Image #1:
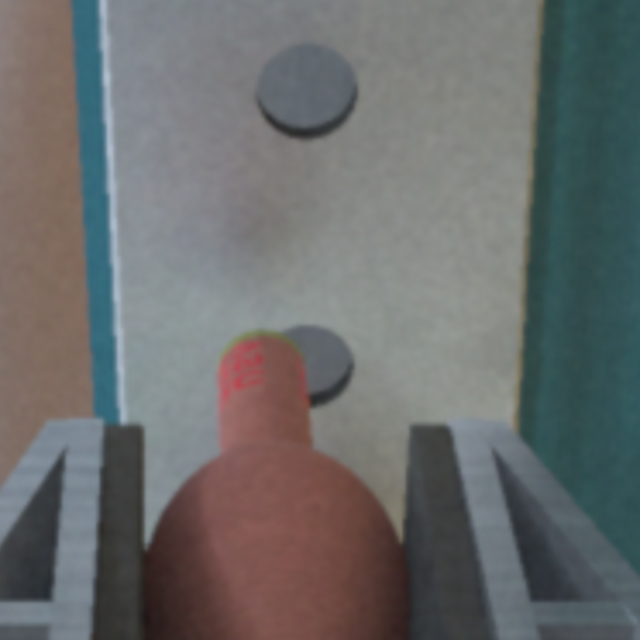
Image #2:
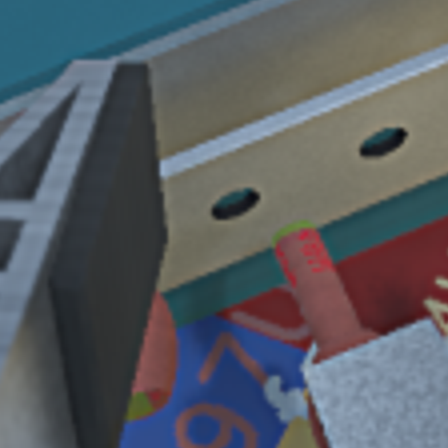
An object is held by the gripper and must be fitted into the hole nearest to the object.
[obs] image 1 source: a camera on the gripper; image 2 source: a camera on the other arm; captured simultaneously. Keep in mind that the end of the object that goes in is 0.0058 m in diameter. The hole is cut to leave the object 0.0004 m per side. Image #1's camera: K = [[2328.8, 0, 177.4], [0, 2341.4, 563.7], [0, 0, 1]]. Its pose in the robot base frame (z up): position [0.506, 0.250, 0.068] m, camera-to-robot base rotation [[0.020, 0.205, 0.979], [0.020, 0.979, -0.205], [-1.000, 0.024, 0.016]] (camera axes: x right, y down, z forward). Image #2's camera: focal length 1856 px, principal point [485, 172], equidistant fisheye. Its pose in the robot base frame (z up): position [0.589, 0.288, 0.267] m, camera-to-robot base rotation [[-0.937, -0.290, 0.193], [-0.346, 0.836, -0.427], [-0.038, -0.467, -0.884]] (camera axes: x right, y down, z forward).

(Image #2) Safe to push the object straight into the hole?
Not yet. Move the object 5.0 mm left and 3.2 mm farther from the camera. Then guide it straight in.
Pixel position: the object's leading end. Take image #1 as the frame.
[261, 366]
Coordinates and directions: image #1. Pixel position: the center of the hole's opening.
[306, 367]
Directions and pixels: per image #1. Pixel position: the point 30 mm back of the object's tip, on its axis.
[277, 630]
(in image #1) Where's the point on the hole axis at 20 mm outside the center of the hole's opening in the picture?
[321, 521]
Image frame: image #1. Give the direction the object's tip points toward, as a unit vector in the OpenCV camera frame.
[0.00, -0.55, 0.83]
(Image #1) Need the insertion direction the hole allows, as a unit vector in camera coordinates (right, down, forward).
[0.00, -0.55, 0.83]
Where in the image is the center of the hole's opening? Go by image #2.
[235, 204]
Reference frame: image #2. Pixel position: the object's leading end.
[292, 233]
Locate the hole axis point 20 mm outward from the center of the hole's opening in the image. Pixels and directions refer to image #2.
[293, 338]
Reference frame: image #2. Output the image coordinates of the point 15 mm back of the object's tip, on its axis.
[339, 336]
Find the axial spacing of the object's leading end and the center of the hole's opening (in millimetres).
8.7 mm
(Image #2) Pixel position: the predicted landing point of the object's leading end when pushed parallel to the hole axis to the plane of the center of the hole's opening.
[267, 177]
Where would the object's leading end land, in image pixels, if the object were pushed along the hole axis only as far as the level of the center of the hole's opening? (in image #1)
[257, 306]
